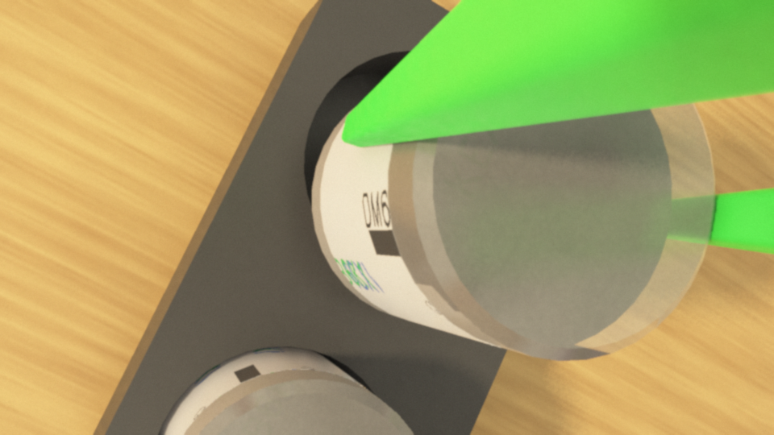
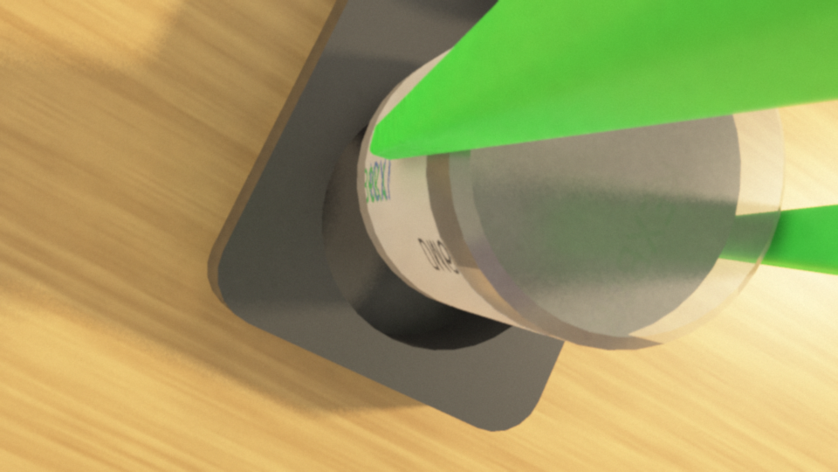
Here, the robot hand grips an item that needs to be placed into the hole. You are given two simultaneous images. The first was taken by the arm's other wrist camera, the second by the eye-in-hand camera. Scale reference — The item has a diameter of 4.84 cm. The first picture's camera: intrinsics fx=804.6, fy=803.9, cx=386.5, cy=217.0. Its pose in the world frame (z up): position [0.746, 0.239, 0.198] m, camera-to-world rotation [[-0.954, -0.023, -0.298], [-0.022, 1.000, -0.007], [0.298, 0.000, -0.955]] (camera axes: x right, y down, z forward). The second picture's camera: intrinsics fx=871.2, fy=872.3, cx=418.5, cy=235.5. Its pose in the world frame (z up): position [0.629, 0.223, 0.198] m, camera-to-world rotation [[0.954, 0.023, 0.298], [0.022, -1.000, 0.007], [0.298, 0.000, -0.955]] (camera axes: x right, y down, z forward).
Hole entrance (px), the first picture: (418, 167)
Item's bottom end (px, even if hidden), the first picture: (423, 202)
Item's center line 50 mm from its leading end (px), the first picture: (547, 189)
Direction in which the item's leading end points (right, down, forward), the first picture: [-0.32, 0.02, 0.95]
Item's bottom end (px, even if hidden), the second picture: (478, 182)
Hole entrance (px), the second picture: (446, 223)
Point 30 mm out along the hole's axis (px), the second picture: (504, 221)
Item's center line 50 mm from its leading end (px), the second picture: (600, 166)
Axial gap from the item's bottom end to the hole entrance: 10.7 mm
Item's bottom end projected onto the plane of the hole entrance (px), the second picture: (459, 185)
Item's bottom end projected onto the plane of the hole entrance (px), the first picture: (406, 202)
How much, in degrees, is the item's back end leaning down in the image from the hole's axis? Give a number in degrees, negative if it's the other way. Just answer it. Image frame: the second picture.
+1
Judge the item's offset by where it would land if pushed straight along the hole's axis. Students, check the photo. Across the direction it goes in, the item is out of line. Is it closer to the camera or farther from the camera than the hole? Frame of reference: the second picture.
Farther
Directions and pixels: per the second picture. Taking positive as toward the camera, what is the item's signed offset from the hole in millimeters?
-3.5 mm
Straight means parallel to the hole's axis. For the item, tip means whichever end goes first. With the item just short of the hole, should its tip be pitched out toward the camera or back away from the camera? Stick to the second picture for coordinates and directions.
Out toward the camera
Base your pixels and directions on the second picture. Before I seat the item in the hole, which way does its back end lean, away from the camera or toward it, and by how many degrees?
Toward the camera, by 2 degrees.
